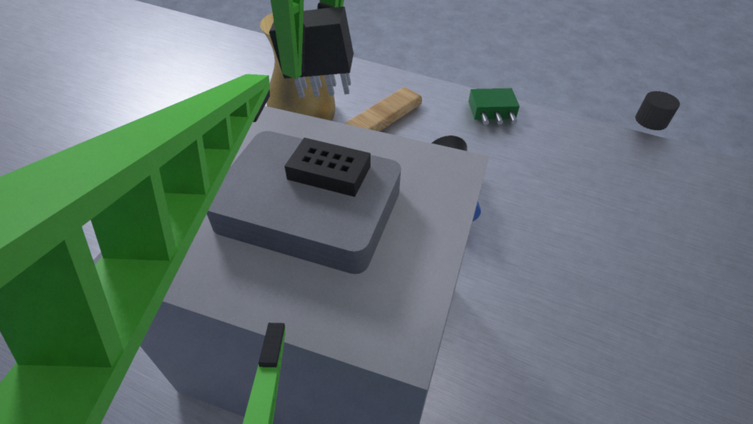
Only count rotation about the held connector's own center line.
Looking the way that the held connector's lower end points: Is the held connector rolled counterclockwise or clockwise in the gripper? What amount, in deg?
counterclockwise, 22.0°
